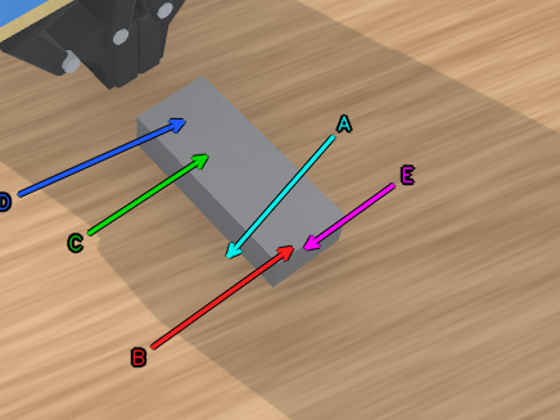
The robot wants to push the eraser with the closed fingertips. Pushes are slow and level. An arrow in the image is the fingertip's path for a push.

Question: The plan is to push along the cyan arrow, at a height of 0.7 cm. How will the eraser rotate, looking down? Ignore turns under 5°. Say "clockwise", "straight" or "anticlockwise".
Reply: clockwise
